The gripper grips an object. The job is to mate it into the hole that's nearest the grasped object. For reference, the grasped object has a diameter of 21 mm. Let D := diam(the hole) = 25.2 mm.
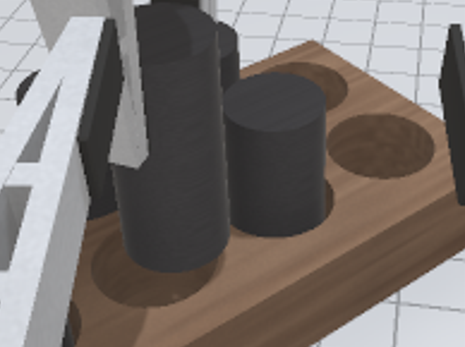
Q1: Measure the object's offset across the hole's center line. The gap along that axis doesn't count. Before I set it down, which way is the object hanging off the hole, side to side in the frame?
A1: Right
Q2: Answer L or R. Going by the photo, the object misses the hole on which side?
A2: R
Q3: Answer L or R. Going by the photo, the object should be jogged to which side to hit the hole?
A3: L
